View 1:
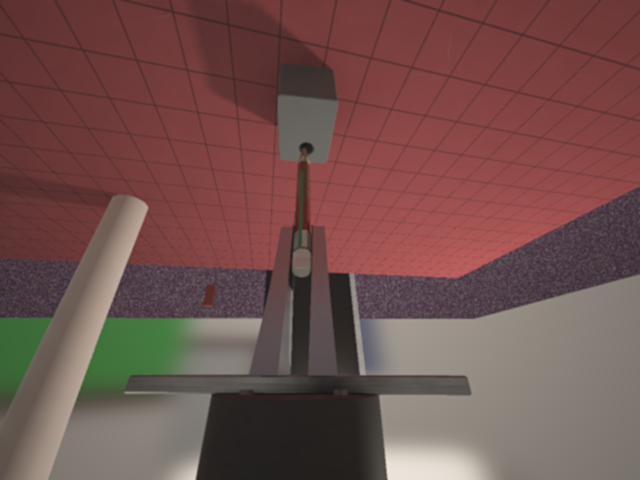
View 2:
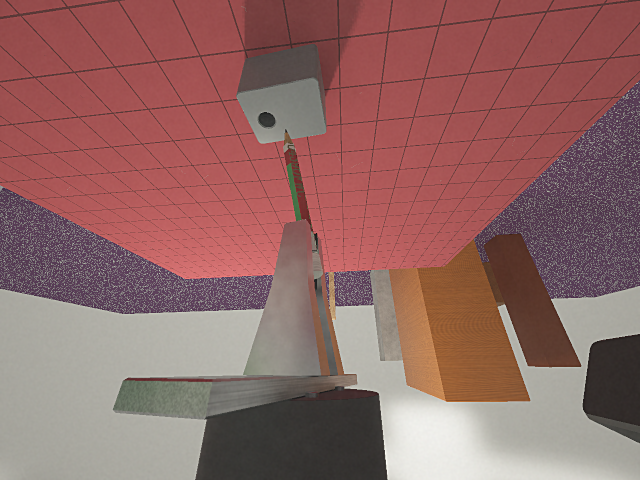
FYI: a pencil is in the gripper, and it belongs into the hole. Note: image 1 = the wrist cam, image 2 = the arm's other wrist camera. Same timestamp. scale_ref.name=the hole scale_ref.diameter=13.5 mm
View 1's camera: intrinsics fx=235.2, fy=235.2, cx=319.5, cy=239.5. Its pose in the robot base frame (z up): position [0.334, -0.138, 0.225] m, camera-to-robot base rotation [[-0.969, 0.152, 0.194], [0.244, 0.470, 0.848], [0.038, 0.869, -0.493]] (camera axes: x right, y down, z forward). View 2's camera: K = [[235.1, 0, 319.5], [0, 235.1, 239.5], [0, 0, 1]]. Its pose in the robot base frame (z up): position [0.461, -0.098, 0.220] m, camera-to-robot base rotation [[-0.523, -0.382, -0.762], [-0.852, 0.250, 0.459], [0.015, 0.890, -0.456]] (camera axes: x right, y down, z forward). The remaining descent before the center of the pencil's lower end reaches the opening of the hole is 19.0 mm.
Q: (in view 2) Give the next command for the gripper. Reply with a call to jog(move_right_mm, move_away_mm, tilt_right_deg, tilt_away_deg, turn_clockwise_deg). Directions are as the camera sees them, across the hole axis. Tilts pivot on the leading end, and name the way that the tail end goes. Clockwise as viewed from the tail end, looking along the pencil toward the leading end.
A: jog(-14.8, 10.1, -9, 6, 0)
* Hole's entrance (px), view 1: (306, 149)
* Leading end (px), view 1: (304, 146)
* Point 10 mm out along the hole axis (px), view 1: (306, 156)
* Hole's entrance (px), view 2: (266, 120)
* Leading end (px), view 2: (285, 129)
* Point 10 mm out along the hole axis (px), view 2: (265, 128)
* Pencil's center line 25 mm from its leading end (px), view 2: (289, 151)
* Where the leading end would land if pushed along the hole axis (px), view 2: (286, 113)
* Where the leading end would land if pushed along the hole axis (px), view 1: (304, 131)
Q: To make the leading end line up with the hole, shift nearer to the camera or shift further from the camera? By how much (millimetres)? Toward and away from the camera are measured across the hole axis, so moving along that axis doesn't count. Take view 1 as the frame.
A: 17.9 mm further
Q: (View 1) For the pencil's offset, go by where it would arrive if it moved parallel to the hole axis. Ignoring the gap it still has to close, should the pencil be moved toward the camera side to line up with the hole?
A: No
